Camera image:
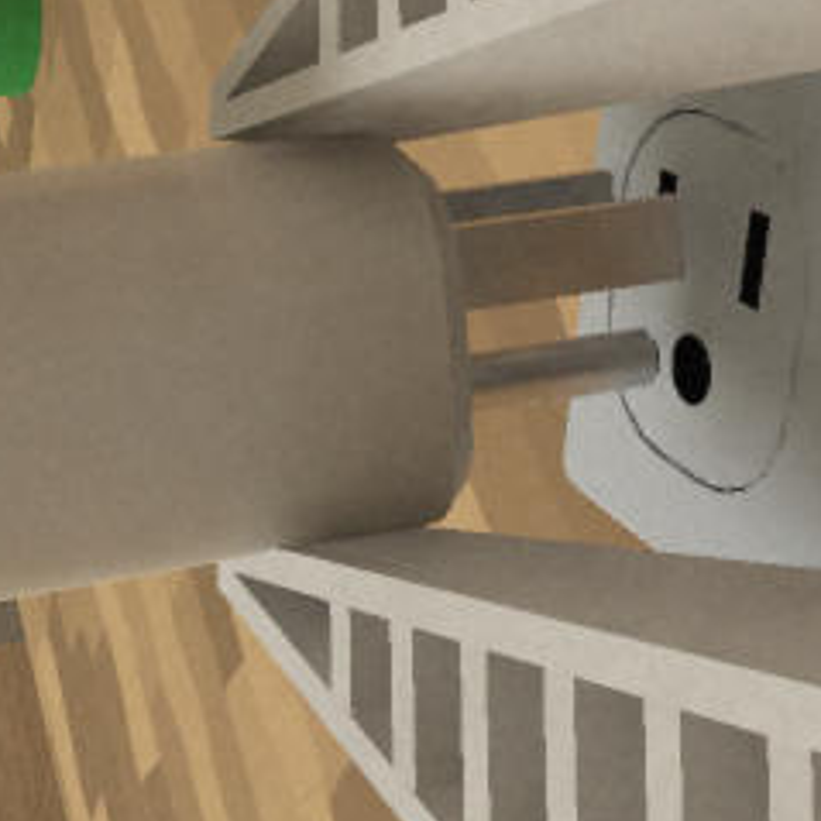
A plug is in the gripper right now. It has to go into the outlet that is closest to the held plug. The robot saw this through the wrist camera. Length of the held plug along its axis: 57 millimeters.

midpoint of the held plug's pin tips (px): (647, 284)
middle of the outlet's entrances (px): (699, 299)
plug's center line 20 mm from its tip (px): (406, 320)
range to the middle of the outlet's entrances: 14.9 cm
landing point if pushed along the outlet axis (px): (684, 281)
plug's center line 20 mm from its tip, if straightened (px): (418, 298)
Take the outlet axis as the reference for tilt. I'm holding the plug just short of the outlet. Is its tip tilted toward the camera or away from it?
Toward the camera.
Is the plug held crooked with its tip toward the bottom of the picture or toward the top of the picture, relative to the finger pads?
up
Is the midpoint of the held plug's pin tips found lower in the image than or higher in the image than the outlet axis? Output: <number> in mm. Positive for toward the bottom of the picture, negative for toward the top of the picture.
-1.5
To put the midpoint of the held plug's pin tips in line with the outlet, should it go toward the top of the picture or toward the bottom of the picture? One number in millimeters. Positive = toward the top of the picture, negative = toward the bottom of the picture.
-1.5
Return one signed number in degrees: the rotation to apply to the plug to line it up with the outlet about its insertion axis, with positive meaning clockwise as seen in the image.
5.4
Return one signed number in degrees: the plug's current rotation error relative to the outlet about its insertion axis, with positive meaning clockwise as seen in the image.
-5.4
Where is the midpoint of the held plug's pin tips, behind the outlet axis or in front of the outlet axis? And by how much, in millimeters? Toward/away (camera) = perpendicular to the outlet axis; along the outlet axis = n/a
behind, 2.0 mm
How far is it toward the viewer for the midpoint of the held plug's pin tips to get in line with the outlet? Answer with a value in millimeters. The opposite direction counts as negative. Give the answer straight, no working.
+2.0
